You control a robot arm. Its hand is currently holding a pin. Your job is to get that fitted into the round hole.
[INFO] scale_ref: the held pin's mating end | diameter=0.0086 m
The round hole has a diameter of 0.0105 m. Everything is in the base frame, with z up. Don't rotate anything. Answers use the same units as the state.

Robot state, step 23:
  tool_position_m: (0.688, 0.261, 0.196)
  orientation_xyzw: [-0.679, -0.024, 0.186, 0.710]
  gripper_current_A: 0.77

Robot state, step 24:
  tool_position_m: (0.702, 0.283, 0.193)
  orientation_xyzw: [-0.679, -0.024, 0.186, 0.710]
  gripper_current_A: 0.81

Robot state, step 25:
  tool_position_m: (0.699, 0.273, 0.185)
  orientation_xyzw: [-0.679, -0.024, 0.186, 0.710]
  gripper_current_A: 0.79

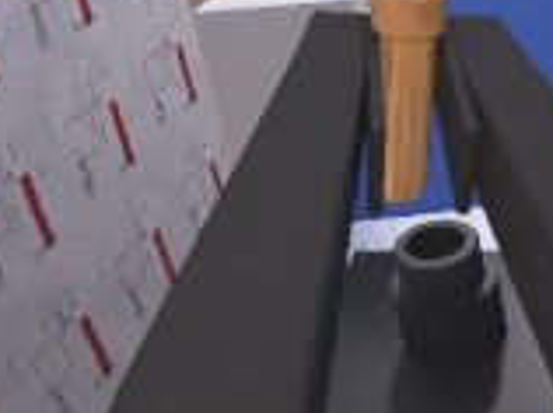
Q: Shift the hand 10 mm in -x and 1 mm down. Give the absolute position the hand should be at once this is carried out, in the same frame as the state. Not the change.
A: (0.689, 0.273, 0.184)
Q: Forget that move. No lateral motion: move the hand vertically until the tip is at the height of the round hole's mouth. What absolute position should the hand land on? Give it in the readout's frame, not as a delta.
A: (0.699, 0.273, 0.170)
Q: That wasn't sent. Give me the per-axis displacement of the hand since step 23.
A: (0.011, 0.012, -0.011)
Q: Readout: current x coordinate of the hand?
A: 0.699 m
